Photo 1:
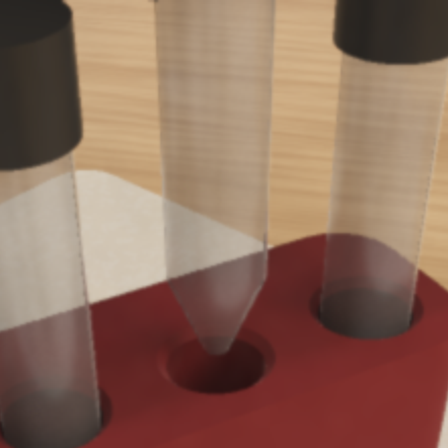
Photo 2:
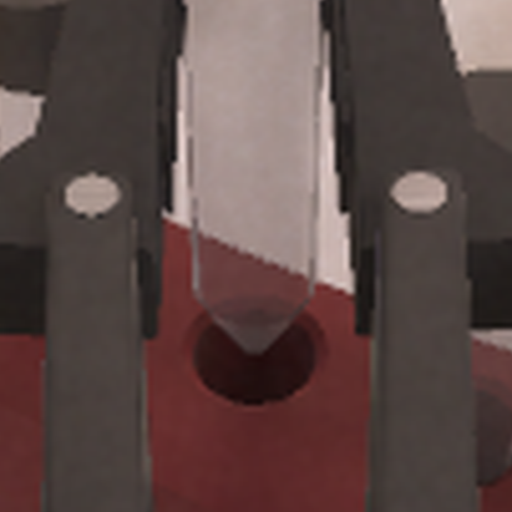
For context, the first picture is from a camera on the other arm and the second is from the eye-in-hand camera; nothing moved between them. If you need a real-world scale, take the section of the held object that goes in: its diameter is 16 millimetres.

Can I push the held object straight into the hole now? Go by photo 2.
Yes. It's lined up and straight, so push it straight in.
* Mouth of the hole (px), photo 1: (215, 357)
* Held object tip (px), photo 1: (216, 348)
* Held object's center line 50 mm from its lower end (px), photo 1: (215, 40)
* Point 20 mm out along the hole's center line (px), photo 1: (215, 252)
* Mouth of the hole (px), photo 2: (254, 350)
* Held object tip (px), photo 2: (254, 341)
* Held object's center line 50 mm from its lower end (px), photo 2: (253, 94)
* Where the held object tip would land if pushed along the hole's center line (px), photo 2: (254, 349)
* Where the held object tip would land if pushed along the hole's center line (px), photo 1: (216, 357)
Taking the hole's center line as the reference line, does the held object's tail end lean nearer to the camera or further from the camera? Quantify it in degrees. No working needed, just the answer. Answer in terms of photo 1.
Nearer, 0.1 degrees
